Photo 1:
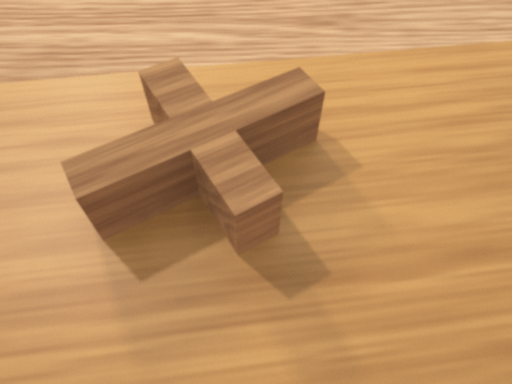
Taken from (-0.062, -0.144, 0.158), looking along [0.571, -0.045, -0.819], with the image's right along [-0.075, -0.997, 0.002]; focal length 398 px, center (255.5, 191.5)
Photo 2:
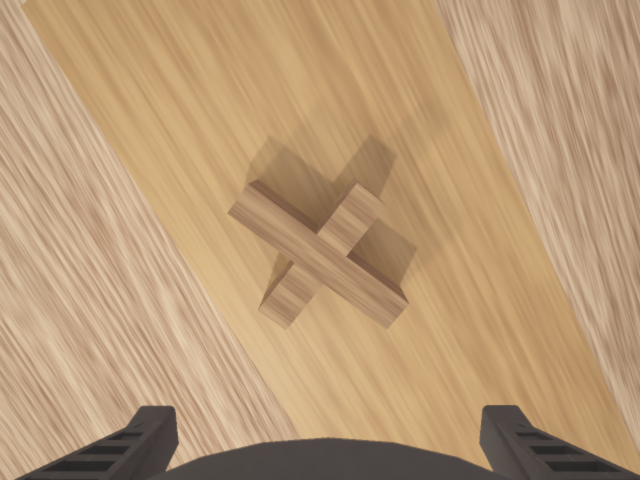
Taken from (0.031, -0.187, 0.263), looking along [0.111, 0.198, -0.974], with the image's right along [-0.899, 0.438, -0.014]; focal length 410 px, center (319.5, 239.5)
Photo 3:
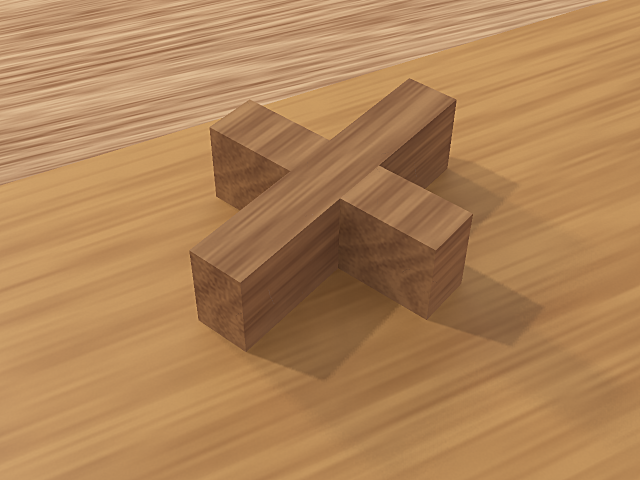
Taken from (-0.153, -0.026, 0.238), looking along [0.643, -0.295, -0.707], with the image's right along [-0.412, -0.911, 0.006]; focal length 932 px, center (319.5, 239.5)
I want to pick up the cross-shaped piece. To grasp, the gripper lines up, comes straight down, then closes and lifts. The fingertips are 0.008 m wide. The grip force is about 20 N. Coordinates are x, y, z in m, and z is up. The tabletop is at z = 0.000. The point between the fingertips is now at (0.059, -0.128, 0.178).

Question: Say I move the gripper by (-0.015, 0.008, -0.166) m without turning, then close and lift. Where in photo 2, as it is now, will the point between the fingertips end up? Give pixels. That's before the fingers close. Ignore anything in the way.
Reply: (352, 251)

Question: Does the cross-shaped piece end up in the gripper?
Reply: No

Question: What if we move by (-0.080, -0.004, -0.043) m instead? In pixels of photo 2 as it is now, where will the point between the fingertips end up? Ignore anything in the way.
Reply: (547, 230)

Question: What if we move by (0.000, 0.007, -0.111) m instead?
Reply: (332, 289)

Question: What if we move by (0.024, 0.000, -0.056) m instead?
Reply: (270, 350)

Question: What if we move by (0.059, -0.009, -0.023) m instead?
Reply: (140, 423)

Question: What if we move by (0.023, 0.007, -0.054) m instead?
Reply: (279, 365)

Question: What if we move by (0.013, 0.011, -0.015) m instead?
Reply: (301, 436)
